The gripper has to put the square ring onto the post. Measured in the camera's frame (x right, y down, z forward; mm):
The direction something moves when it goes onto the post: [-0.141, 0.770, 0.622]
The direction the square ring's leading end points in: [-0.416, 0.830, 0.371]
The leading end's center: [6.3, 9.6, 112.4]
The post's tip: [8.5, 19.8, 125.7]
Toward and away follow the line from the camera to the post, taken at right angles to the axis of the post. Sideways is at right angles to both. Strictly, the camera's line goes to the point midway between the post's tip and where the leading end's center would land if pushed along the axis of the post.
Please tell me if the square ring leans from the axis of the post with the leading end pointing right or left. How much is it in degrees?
13 deg left
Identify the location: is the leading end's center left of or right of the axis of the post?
left
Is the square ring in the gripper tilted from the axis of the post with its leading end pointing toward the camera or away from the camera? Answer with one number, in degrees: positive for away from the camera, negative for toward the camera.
-17
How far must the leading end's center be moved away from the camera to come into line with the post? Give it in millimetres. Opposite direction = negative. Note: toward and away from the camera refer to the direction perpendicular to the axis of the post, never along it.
5
